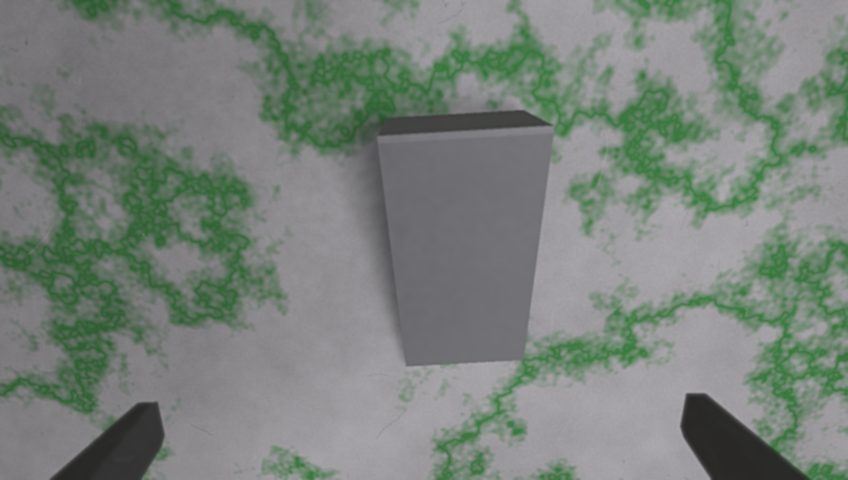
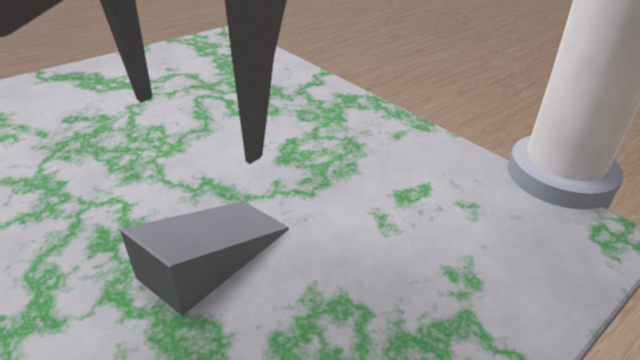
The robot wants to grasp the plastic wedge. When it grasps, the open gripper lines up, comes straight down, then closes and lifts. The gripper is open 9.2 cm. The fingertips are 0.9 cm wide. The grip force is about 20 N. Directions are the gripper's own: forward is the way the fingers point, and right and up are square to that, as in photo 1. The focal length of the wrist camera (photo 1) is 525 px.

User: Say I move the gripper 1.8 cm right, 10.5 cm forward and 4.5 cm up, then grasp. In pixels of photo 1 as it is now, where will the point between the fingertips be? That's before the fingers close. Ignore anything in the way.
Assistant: (471, 102)

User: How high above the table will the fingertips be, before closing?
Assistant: 1.0 cm

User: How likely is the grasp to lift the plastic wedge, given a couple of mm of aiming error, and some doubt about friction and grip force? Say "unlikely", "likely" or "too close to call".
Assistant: too close to call

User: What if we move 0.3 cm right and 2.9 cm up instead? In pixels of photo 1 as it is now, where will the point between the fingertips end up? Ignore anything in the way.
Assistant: (436, 259)

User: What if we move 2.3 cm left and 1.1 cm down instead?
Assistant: (299, 465)

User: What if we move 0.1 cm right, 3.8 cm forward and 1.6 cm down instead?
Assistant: (425, 371)

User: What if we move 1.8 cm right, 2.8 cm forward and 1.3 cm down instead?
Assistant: (497, 383)

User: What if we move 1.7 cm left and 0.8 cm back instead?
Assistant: (317, 447)

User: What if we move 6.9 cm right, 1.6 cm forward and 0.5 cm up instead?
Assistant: (761, 339)
